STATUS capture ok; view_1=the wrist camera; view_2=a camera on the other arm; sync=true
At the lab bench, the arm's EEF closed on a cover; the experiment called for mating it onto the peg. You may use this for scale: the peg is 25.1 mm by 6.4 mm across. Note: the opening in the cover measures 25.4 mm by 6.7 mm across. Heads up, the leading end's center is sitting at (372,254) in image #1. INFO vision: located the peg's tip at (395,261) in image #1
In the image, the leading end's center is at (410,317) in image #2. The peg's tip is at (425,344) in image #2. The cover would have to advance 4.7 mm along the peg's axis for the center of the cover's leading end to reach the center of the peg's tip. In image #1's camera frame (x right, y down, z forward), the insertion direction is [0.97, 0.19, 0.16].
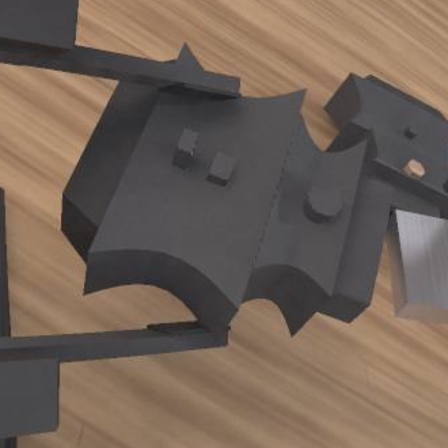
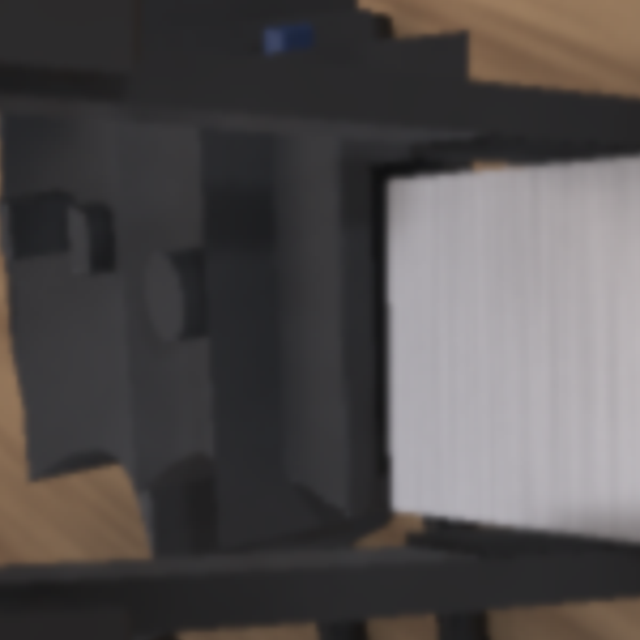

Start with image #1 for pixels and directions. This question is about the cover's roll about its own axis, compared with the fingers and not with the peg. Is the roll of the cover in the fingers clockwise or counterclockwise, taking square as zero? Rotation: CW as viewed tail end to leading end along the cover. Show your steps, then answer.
Across its leading end, its midline runs from (359,315) to (384,199)
Square in the fingers, that would run from (348,319) to (396,190)
So it's rolled about 30° counterclockwise
Answer: counterclockwise

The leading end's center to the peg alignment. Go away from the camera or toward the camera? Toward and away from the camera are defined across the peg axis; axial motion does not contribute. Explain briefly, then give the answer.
Image #1: leading end at (372,254), peg at (395,261)
Image #2: leading end at (410,317), peg at (425,344)
Let g be the gap along the axis, d the offset away from image #1's camera, and s the offset downward in image #1
s ≈ -0.7 mm
In image #1 it looks 5.3 mm out along the axis: 0.91 g + 0.42 d = 5.3
In image #2 it looks 1.2 mm out along the axis: 0.54 g - 0.66 d - 0.53 s = 1.2
Solving: g = 4.6 mm, d = 2.5 mm
Answer: toward

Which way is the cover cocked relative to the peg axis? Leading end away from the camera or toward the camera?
toward

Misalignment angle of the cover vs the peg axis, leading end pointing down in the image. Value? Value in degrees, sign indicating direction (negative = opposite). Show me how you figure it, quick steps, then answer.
Leading end at (372,254)
50 mm back along its center line: (165,175)
If it were straight, that would be at (154,215)
The difference has a component of 42.1 px up in the image
At about 4.64 px/mm, that's 42.1 / 4.64 = 9.1 mm
Its tail end leans asin(9.1 / 50) = 10° that way, so its leading end points down in the image
Answer: 10

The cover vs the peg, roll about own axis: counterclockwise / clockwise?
clockwise
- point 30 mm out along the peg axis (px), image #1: (269,239)
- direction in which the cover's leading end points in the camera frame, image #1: [0.93, 0.36, 0.02]
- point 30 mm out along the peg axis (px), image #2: (242,341)
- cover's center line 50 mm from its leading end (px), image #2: (142,201)
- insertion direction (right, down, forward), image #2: [0.59, 0.00, -0.81]
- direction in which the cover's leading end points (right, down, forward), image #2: [0.58, 0.22, -0.78]
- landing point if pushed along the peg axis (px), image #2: (442,317)
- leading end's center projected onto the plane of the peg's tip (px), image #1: (391,258)
